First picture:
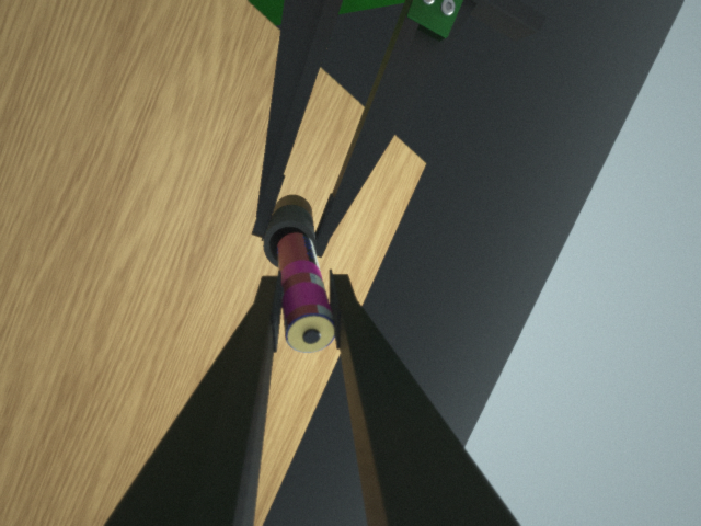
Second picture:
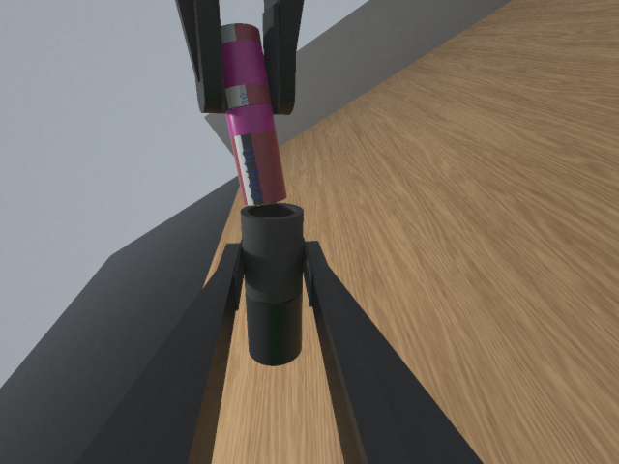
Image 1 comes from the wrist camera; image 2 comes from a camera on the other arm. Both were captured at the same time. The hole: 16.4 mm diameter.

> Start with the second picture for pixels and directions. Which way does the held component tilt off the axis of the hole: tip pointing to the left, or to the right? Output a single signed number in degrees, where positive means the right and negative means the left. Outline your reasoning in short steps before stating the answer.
Tip at [265, 201]
50 mm back along its center line: [234, 32]
If it were straight, that would be at [260, 24]
The difference has a component of 27.1 px to the left
At about 3.6 px/mm, that's 27.1 / 3.6 = 7.5 mm
Its tail end leans asin(7.5 / 50) = 9° that way, so its tip points to the right
Answer: +9
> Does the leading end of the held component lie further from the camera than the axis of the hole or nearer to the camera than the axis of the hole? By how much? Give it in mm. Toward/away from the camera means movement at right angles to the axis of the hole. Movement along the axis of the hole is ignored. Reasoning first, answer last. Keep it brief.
The second picture: tip at [265, 201], hole at [272, 210]
The first picture: tip at [295, 248], hole at [289, 246]
Let g be the gap along the axis, d the offset away from the second picture's camera, and s the offset to the right in the second picture
s ≈ -2.1 mm
In the second picture it looks 2.9 mm out along the axis: 0.96 g + 0.28 d = 2.9
In the first picture it looks 0.8 mm out along the axis: 0.32 g + 0.92 d - 0.21 s = 0.8
Solving: g = 3.2 mm, d = -0.7 mm
Answer: 0.7 mm nearer
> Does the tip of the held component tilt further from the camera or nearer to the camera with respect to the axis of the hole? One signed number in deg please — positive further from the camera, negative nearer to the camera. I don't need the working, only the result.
-7
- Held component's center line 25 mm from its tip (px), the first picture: [301, 284]
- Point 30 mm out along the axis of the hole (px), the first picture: [286, 275]
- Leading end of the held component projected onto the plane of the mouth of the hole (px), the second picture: [266, 211]
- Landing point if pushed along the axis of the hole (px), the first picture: [295, 246]
